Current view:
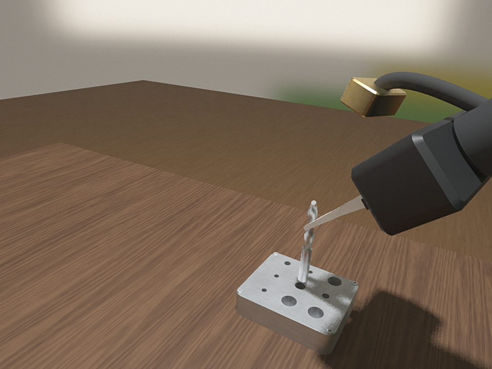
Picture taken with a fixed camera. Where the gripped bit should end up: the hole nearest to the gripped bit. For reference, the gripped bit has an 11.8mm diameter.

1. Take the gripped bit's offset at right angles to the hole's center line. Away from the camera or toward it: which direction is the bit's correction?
Away from the camera.
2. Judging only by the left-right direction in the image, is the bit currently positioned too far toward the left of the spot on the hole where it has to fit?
No
